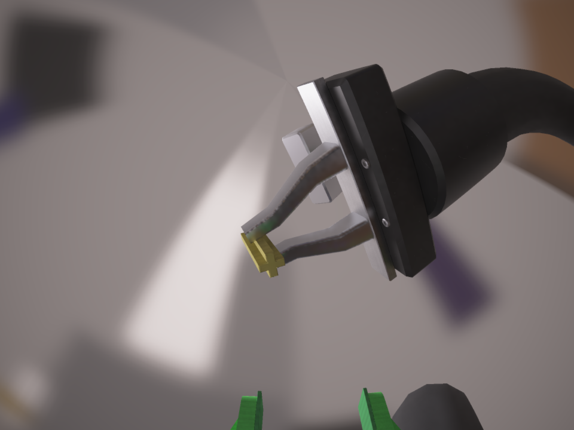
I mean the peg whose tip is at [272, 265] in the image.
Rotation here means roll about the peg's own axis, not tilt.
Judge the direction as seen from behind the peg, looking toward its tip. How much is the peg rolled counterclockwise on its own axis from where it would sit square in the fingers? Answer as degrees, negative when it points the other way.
17

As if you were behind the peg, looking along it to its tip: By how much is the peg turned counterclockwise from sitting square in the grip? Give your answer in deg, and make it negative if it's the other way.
17

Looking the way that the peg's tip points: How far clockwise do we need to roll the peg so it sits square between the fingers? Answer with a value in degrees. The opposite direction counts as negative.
17
